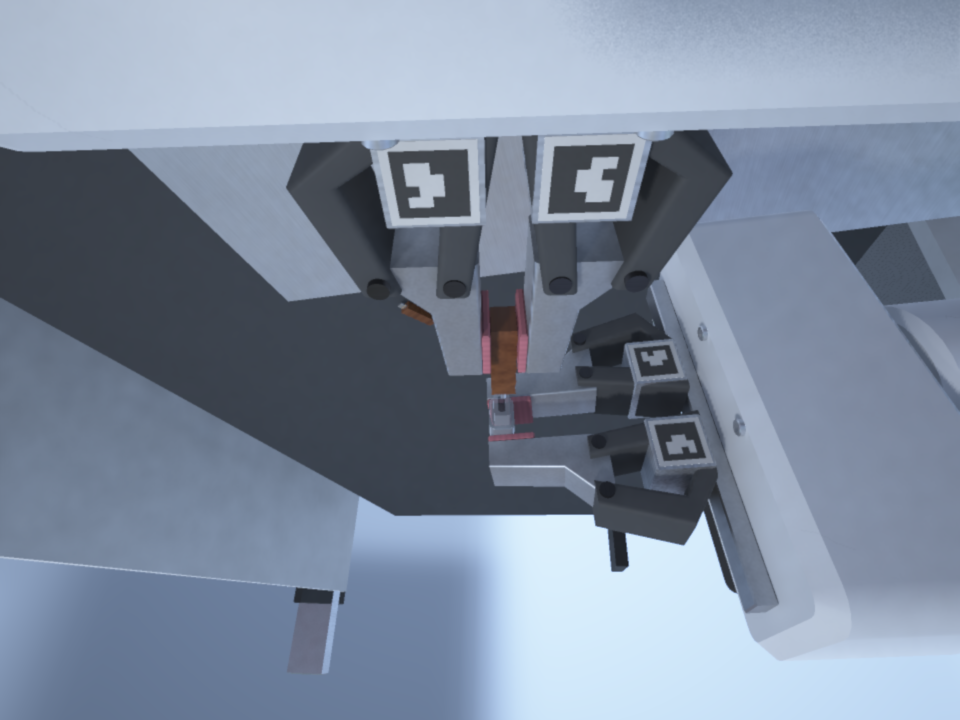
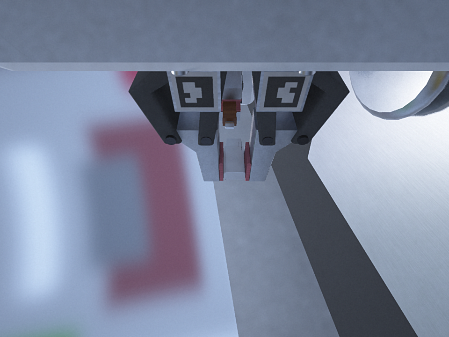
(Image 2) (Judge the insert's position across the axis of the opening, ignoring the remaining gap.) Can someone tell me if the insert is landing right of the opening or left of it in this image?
It's landing left of it.
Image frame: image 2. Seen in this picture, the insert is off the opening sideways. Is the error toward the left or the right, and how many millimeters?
Toward the left, 2.3 mm
